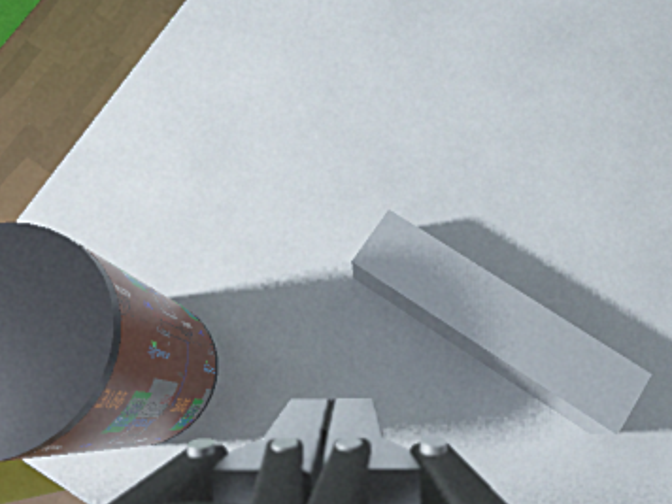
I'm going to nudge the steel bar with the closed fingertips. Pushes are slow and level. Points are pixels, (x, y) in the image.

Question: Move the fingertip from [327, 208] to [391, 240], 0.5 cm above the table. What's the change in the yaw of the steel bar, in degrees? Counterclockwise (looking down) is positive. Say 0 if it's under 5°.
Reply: 0
